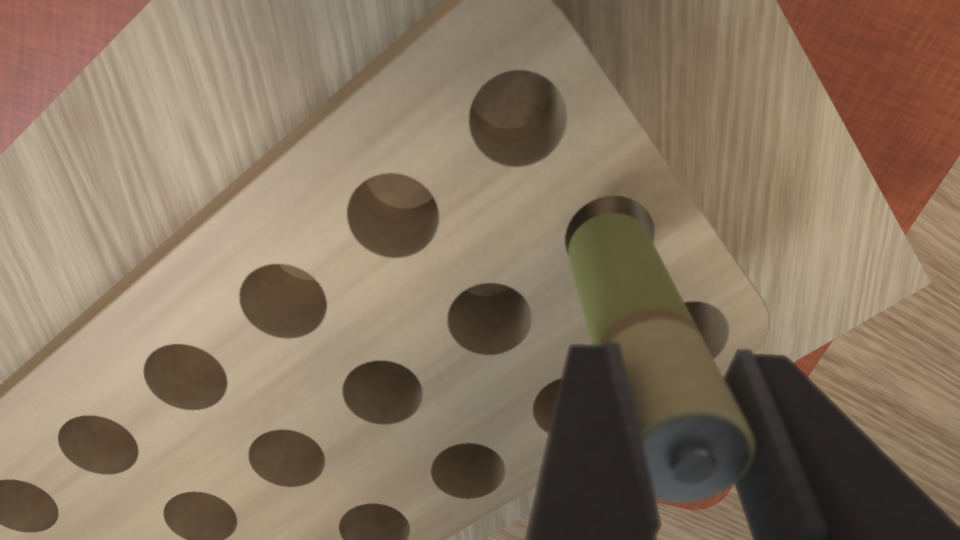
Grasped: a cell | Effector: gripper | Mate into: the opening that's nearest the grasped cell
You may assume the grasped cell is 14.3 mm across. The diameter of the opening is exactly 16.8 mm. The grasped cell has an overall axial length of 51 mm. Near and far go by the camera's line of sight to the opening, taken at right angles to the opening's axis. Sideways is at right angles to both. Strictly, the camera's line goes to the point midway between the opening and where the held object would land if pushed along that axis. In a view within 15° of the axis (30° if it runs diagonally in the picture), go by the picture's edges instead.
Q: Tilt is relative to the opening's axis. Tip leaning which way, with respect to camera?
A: Toward the camera.
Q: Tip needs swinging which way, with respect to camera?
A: Away from the camera.
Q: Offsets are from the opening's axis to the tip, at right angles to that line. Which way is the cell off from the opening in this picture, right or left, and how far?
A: Left, 1 mm
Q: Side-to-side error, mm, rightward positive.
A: -1 mm
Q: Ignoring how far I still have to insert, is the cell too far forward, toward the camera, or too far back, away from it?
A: It's too far forward.
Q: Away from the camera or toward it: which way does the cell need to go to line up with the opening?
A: away
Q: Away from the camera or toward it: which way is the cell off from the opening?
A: toward
